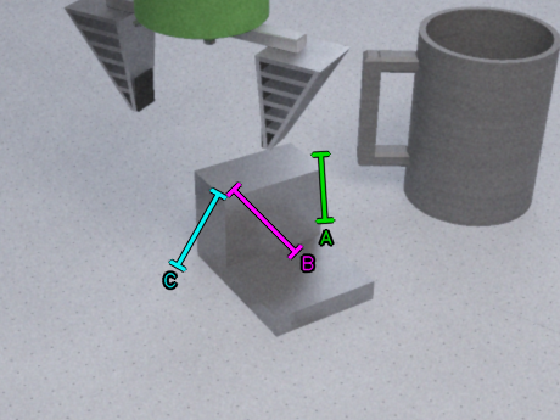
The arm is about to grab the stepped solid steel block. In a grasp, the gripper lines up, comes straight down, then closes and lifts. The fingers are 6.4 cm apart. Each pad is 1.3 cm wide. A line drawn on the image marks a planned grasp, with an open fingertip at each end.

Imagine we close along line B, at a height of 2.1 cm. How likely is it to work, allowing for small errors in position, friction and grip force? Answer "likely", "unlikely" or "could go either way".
likely
